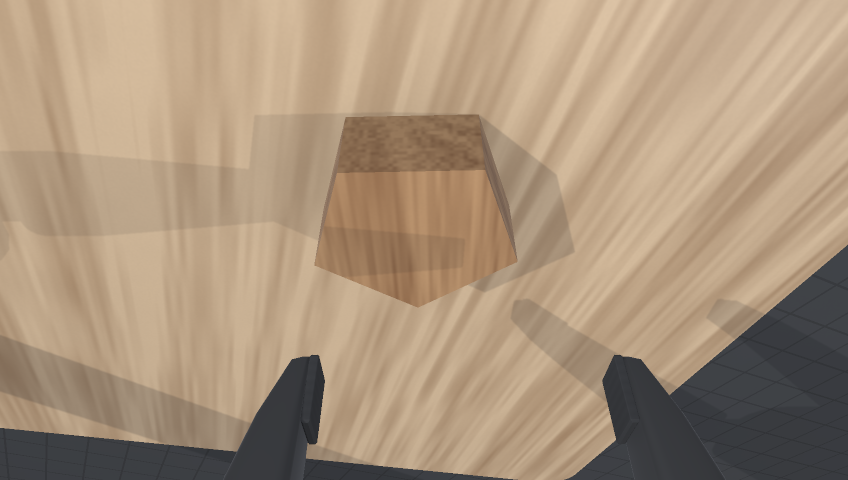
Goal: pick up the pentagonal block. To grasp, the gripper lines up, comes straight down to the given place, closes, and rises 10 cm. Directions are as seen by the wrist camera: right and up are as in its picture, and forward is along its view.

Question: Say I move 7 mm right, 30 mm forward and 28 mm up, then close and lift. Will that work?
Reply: No

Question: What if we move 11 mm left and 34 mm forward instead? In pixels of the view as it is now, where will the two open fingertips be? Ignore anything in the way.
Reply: [305, 338] and [529, 338]

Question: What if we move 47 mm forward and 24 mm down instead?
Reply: [349, 412] and [557, 412]
